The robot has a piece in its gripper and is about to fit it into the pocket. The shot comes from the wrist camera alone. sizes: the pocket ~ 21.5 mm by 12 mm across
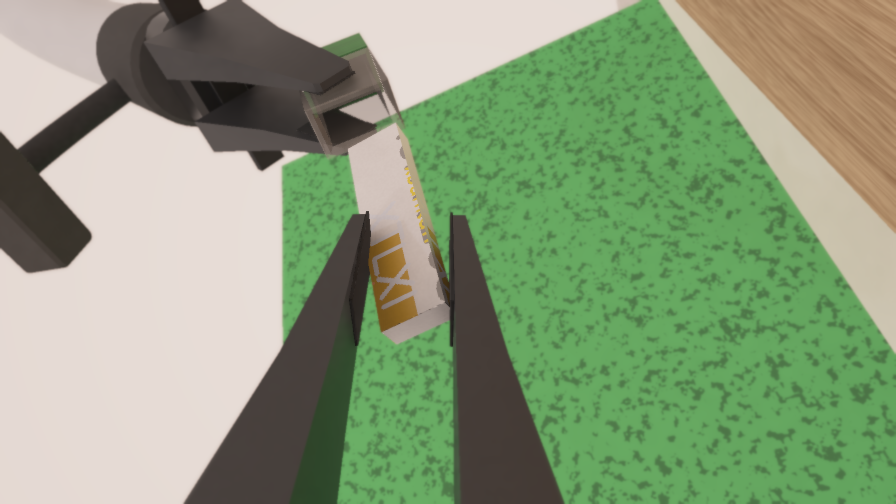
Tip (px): (377, 143)
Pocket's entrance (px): (357, 120)
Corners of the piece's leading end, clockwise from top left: (347, 148), (395, 122), (407, 138), (361, 164)
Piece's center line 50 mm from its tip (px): (406, 266)
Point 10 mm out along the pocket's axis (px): (362, 133)
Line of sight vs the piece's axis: 39 degrees
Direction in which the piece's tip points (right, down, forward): [-0.23, -0.75, 0.62]
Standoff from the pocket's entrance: 11.4 mm
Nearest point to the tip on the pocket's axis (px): (363, 135)
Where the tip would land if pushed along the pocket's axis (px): (371, 129)
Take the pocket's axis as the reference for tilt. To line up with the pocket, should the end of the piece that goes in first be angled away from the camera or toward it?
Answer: away
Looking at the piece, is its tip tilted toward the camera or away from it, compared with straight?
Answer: toward
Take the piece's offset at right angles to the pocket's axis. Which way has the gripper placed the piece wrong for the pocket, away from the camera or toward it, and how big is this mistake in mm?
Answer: Away from the camera, 4.6 mm.
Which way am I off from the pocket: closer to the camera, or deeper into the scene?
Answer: Deeper into the scene.
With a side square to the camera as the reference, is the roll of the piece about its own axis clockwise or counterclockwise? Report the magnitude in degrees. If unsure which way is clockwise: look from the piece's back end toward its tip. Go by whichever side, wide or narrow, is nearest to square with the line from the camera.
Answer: Counterclockwise, 20 degrees
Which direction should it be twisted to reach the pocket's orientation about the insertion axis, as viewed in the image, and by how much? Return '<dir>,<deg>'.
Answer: clockwise,13
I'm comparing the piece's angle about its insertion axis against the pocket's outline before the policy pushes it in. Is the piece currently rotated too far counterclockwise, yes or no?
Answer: Yes.
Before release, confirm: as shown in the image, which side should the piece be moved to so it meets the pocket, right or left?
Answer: Left
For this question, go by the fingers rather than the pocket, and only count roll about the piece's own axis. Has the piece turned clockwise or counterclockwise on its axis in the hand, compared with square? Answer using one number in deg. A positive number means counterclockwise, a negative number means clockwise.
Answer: +26
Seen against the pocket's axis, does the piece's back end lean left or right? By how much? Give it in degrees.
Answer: Left, 7 degrees
